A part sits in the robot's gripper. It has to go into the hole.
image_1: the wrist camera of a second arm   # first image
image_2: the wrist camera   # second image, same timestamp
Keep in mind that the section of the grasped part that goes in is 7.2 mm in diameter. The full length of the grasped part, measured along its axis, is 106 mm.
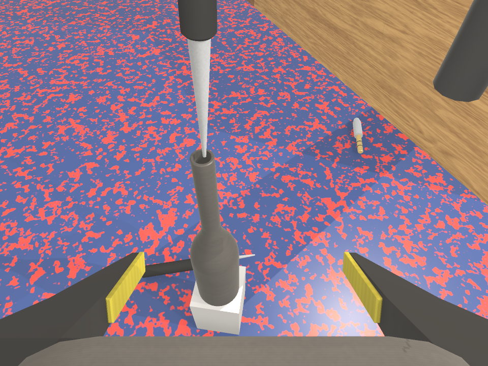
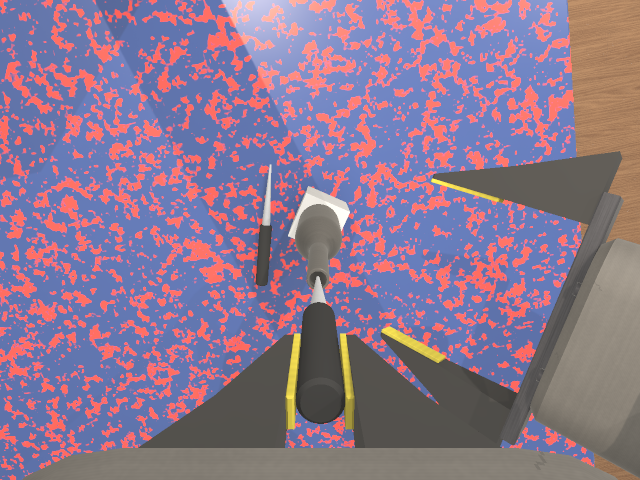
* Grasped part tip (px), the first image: (204, 156)
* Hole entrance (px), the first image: (202, 157)
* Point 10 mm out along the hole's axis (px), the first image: (199, 139)
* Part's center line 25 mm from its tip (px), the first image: (202, 107)
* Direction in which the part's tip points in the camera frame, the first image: [-0.06, 0.64, 0.77]
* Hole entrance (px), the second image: (317, 279)
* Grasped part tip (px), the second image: (317, 277)
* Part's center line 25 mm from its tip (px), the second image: (318, 293)
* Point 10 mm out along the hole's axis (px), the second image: (317, 286)
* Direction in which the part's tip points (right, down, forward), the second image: [-0.01, -0.17, 0.99]
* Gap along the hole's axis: 0 mm
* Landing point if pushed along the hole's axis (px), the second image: (317, 277)
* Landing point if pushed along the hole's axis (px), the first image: (204, 156)

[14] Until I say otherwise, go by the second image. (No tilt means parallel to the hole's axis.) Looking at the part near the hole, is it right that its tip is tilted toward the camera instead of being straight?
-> No

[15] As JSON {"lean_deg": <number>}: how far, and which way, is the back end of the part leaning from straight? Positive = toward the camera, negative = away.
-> {"lean_deg": 3}

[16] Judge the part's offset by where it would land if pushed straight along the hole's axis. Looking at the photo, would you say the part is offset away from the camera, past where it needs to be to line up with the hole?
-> No

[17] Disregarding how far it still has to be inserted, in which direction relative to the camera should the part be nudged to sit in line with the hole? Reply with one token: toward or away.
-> away
